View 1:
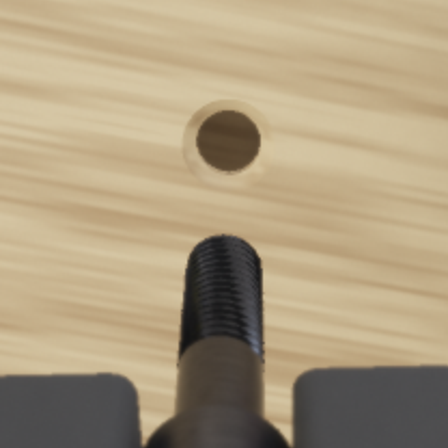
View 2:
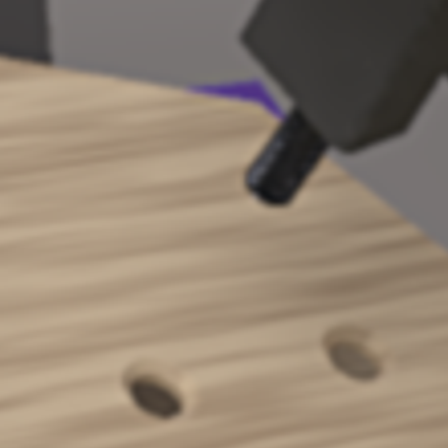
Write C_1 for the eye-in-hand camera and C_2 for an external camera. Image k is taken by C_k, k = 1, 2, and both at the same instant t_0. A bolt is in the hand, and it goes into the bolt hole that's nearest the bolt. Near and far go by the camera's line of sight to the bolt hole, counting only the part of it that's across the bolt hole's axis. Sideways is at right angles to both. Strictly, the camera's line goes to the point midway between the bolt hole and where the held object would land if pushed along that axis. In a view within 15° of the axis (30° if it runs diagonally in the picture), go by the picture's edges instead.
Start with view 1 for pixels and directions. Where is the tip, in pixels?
[224, 266]
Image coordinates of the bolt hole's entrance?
[228, 146]
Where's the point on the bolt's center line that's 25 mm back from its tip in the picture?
[219, 409]
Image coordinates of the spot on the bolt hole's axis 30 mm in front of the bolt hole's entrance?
[225, 219]
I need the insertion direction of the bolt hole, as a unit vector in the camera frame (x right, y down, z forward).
[-0.01, -0.47, 0.88]
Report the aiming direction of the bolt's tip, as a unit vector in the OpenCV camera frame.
[0.00, -0.58, 0.81]
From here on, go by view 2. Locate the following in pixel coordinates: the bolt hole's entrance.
[161, 389]
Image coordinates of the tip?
[268, 187]
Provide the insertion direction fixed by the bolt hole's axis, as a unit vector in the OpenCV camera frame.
[-0.27, 0.61, 0.75]
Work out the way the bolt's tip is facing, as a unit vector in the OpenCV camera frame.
[-0.34, 0.51, 0.79]
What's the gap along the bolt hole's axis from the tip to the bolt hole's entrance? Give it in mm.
43 mm
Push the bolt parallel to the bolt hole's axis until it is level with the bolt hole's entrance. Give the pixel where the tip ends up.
[164, 392]
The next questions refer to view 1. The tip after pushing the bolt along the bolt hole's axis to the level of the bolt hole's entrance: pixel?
[228, 151]
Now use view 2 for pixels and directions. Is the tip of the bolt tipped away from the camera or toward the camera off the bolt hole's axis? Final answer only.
Away
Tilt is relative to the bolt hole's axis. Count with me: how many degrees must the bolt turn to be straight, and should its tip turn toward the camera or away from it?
4 degrees, toward the camera.
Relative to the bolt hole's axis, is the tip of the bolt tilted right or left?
Left
